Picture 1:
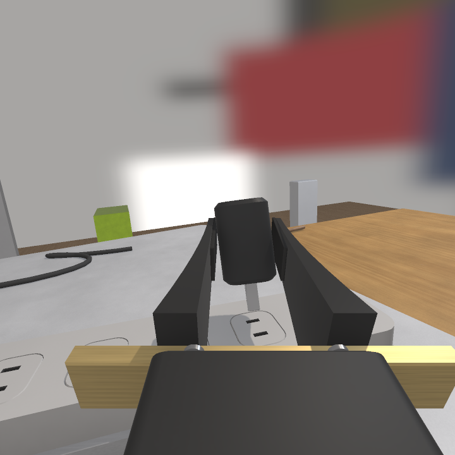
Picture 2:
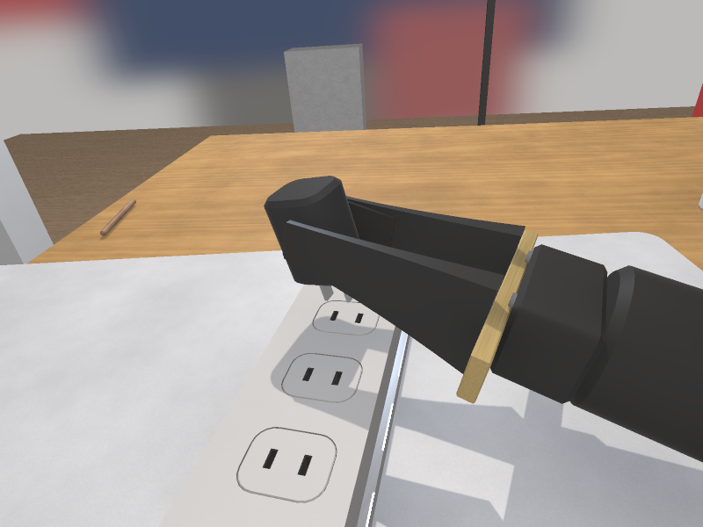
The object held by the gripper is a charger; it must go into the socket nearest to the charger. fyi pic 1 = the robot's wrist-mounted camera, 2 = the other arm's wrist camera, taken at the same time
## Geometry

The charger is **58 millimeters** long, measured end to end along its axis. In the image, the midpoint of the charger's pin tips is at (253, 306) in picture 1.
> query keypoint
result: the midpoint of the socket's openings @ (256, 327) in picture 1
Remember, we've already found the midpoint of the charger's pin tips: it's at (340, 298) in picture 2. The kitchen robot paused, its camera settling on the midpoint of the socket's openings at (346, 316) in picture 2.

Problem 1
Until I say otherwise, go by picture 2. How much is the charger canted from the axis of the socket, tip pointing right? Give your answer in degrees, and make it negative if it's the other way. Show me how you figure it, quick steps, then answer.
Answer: Tip at (340, 298)
50 mm back along its center line: (306, 204)
If it were straight, that would be at (330, 202)
The difference has a component of 24.3 px left
At about 2.35 px/mm, that's 24.3 / 2.35 = 10.3 mm
Its upper end leans asin(10.3 / 50) = 12° that way, so its tip points right
So: 12

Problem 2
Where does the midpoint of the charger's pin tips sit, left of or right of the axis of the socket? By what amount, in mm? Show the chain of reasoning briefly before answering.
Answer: Tip at (340, 298), socket at (346, 316)
Gap along the axis ≈ 11.6 mm
Pushed straight in, it lands at (342, 317)
Its miss has a component of 4.4 px left
Scale that way ≈ 2.02 px/mm
Offset = 4.4 / 2.02 = 2.2 mm
So: Left, 2.2 mm

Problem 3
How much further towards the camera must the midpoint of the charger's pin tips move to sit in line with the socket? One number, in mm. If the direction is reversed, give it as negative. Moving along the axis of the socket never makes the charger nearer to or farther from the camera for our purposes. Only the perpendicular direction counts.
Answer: 0.0

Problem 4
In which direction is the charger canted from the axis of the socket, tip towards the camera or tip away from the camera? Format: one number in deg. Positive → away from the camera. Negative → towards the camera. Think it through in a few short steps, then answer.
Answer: If it were straight, the charger would be seen about 55° from end-on
It's seen about 58° from end-on
Its upper end leans 58 - 55 = 3° away from the camera, so its tip points towards the camera
So: -3

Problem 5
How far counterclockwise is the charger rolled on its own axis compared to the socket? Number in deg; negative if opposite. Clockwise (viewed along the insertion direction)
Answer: -14

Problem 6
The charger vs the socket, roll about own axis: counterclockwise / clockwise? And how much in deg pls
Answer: Clockwise, 14°
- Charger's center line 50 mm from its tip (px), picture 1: (241, 215)
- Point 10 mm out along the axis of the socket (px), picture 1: (255, 310)
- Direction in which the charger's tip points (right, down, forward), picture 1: [0.13, 0.99, 0.03]
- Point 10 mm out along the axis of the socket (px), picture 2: (345, 300)
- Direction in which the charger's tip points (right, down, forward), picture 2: [0.27, 0.84, 0.46]
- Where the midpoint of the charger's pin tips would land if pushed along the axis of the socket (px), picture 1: (254, 325)

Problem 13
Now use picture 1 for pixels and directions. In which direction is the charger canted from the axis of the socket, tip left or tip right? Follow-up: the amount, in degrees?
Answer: Right, 5°

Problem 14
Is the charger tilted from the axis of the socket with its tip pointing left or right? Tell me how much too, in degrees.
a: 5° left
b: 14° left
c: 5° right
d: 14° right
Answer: c

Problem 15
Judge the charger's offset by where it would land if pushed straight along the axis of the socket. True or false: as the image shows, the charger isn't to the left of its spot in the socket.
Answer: False

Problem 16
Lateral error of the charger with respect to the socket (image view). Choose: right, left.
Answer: Left
